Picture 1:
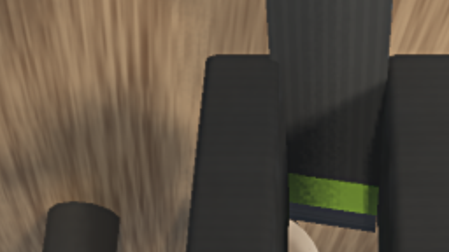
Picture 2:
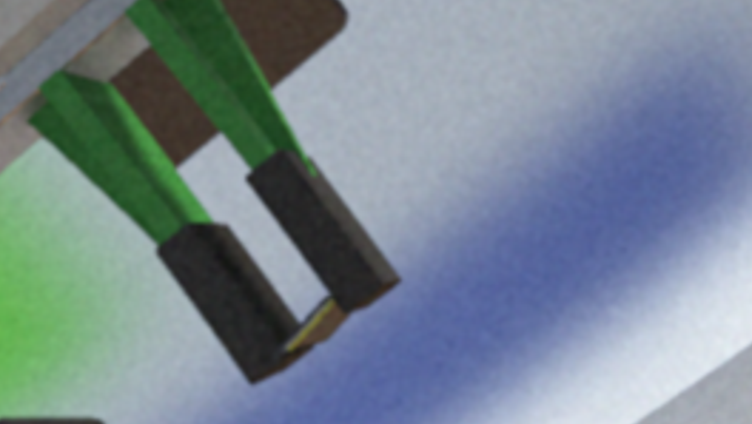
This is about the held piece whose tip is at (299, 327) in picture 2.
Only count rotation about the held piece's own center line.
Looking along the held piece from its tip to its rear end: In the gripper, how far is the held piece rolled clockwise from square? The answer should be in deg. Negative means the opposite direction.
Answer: -10
